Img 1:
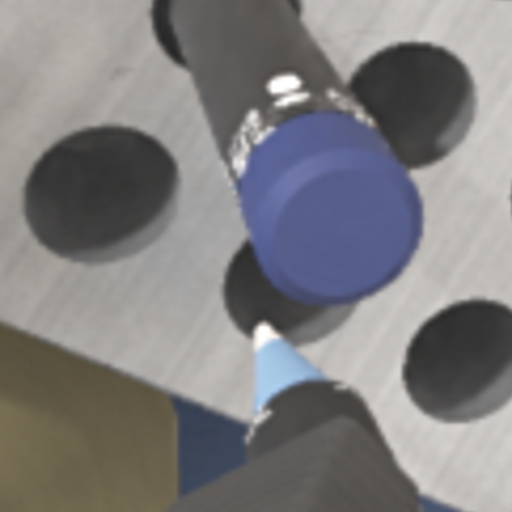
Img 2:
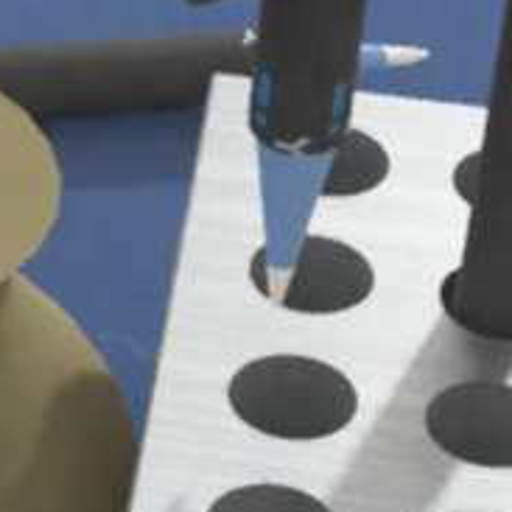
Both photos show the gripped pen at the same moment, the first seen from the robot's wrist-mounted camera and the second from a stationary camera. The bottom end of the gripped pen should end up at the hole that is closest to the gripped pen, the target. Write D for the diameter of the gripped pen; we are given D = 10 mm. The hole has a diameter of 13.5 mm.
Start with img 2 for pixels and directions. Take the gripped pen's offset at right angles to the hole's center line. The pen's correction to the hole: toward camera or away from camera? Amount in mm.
Toward camera, 3.0 mm.

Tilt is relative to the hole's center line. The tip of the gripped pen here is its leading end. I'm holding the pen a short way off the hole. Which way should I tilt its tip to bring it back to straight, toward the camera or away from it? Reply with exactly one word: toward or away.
toward

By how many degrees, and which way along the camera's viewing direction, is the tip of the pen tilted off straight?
3° away from the camera

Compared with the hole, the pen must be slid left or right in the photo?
Right

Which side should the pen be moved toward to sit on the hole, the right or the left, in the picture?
right

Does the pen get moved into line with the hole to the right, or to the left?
right
